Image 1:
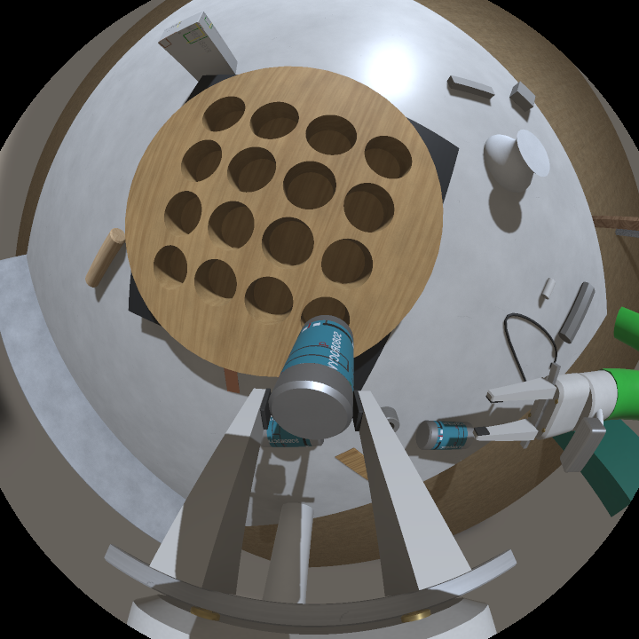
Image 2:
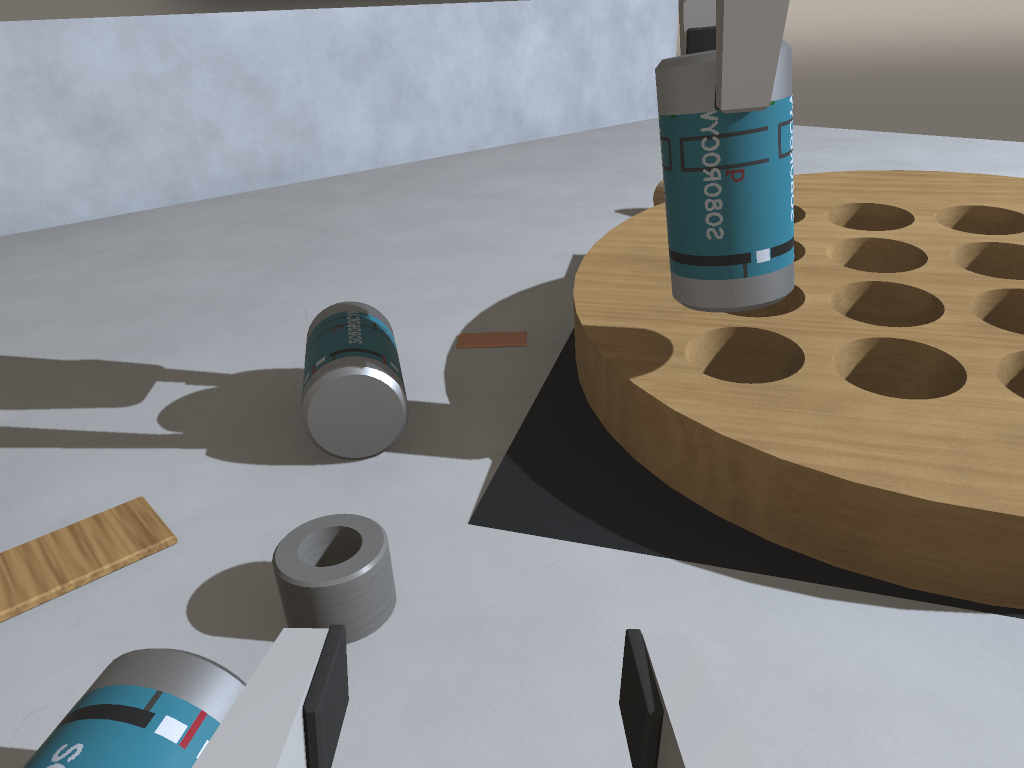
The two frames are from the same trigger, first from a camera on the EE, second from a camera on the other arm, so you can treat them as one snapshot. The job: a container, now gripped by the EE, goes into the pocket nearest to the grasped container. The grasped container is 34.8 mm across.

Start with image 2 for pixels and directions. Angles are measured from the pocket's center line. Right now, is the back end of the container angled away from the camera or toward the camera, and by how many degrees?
Away from the camera, 7 degrees

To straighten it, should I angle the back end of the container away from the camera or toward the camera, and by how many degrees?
Toward the camera, 7 degrees

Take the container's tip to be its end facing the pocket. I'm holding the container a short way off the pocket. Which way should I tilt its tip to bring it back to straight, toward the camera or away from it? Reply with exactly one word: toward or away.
away

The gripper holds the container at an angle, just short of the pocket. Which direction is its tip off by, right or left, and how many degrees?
Right, 7 degrees

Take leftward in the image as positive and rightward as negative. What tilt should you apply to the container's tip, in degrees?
7°

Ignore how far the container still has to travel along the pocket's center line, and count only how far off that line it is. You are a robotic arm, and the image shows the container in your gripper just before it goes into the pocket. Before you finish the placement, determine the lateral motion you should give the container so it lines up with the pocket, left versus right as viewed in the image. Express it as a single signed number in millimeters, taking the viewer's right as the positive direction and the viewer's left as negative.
+5 mm

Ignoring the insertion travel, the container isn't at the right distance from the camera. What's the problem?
It's too close to the camera.

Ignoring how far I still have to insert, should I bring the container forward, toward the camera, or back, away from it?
I should bring it back.

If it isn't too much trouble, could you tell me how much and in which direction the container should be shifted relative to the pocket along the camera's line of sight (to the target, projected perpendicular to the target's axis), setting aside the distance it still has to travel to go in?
2 mm away from the camera
